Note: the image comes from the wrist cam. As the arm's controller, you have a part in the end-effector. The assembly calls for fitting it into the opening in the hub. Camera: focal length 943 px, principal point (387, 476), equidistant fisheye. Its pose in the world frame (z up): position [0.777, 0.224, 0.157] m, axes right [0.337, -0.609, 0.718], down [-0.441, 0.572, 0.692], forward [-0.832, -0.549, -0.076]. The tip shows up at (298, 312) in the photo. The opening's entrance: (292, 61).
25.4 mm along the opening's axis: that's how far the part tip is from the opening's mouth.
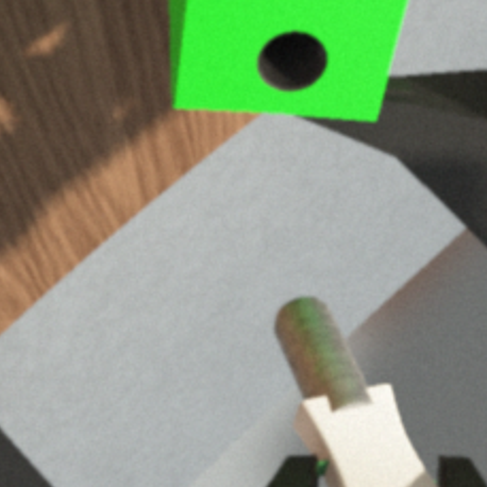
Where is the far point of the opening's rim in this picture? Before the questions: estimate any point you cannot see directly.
(297, 88)
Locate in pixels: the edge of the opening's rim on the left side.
(260, 68)
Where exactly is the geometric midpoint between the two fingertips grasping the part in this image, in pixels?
(378, 463)
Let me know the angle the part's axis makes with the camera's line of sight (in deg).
54.2°
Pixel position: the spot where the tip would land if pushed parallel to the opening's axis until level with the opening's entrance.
(281, 219)
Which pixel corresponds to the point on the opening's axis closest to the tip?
(313, 145)
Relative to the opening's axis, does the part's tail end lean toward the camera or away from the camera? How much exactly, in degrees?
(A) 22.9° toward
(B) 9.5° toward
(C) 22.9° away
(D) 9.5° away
D
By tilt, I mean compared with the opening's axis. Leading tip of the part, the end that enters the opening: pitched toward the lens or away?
Toward the lens
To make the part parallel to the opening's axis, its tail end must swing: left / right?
left
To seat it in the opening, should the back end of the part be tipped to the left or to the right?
left
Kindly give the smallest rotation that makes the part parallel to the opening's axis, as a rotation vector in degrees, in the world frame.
[-14, 5, -1]
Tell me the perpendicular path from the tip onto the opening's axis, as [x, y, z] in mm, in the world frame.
[31.8, 0.5, -8.7]
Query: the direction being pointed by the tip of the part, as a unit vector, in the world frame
[-0.11, -0.46, -0.88]
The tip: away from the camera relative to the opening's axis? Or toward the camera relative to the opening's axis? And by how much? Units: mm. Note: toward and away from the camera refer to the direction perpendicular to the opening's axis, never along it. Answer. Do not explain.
away, 32.2 mm
